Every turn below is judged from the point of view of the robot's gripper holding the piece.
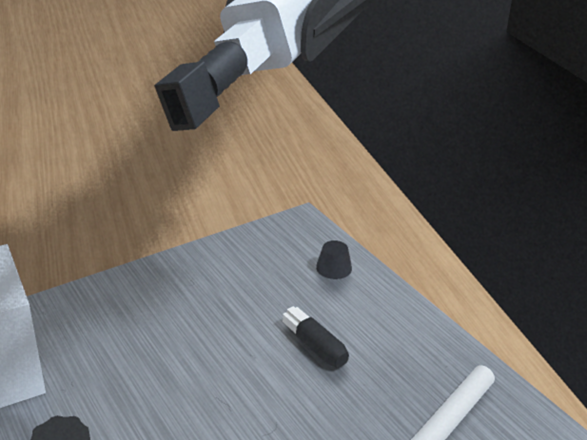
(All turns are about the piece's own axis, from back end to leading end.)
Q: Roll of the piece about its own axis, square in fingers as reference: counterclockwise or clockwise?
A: clockwise
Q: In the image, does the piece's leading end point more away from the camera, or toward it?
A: toward
